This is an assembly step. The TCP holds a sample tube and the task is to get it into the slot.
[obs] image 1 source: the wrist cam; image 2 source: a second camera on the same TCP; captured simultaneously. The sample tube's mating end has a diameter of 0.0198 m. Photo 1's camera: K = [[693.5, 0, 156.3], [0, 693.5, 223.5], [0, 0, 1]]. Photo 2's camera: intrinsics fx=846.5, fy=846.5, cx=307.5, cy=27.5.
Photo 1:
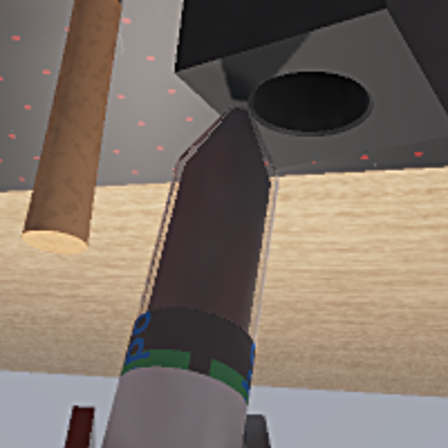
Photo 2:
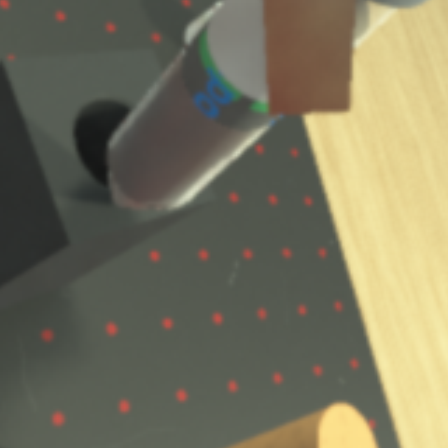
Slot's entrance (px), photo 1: (309, 106)
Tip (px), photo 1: (239, 112)
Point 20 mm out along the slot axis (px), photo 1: (305, 196)
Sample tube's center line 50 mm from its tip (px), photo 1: (196, 325)
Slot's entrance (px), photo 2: (119, 143)
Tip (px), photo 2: (123, 196)
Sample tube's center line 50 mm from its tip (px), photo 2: (228, 85)
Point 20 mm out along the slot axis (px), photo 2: (176, 105)
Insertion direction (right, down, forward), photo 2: [-0.72, 0.48, 0.50]
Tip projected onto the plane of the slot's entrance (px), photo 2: (117, 200)
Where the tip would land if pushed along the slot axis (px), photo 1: (240, 104)
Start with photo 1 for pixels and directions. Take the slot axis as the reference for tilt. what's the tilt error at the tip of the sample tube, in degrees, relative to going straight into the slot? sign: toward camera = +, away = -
-16°
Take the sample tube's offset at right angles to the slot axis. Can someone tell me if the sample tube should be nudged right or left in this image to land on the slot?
It should be nudged right.
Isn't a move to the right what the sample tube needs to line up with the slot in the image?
Yes
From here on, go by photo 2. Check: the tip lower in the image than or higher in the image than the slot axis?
Lower
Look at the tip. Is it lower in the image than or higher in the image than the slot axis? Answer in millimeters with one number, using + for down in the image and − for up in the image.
10.0
